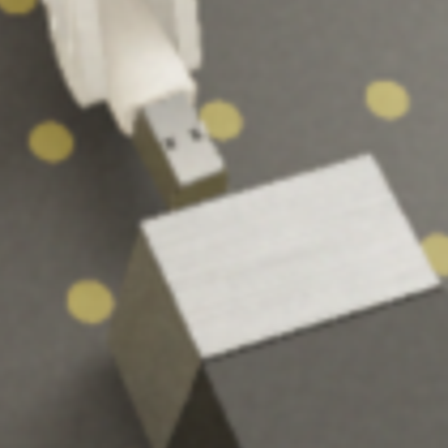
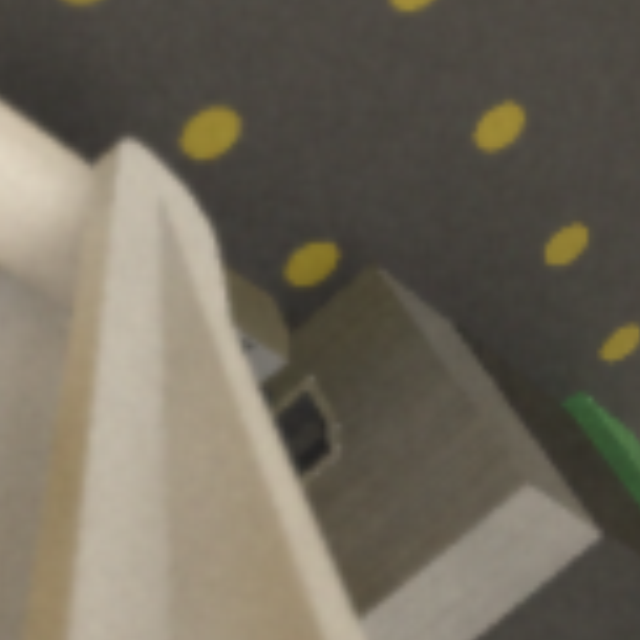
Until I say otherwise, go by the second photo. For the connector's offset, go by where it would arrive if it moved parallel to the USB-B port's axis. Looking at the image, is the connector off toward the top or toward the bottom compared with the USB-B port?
It's off toward the top of the image.

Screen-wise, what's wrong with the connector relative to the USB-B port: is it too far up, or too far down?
It's too far up on the screen.

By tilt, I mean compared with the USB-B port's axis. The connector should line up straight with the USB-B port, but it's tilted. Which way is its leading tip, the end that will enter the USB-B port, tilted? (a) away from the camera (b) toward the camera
b
